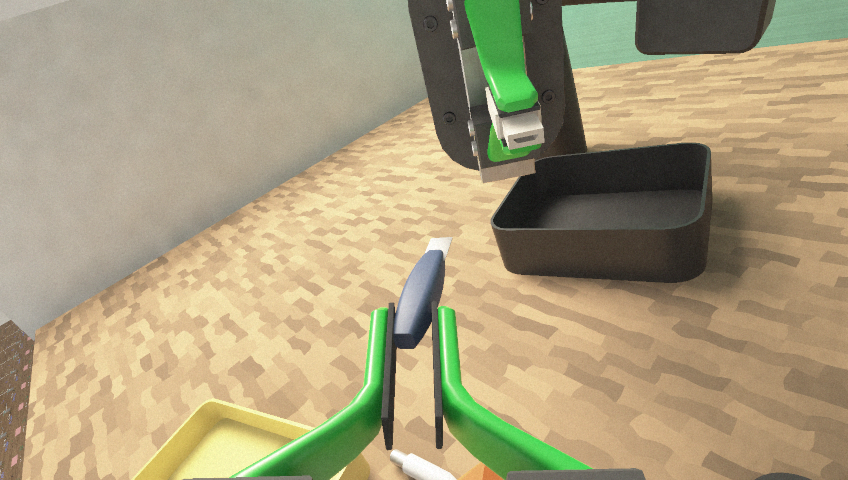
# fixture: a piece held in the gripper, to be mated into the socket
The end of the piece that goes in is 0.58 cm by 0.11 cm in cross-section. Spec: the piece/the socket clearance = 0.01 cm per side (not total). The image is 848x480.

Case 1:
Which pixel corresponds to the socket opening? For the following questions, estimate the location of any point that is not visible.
(526, 139)

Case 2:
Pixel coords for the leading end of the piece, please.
(442, 239)

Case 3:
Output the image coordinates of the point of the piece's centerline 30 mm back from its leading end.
(413, 316)

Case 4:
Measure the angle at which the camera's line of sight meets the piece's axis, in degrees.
33°

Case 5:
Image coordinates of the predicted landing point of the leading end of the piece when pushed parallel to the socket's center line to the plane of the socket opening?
(440, 218)

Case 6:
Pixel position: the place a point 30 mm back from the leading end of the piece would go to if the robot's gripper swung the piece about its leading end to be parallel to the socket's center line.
(448, 330)

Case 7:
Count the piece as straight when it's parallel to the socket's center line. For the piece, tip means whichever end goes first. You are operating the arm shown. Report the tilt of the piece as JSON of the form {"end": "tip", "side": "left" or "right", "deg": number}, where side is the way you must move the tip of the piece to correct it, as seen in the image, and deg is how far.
{"end": "tip", "side": "left", "deg": 11}

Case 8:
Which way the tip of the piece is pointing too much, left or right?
It points too much to the right.

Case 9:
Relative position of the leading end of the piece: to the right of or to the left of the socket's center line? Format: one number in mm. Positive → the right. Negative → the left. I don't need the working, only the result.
-25.1

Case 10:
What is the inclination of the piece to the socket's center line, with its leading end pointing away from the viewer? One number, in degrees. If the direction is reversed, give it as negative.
9

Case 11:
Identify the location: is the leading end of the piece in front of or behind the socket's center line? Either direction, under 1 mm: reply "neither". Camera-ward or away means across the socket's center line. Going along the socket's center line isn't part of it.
Behind

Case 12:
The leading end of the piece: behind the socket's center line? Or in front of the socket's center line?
Behind

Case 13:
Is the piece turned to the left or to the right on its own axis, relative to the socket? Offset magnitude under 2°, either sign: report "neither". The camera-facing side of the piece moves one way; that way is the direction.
neither

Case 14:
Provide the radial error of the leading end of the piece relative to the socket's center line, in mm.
30.3 mm
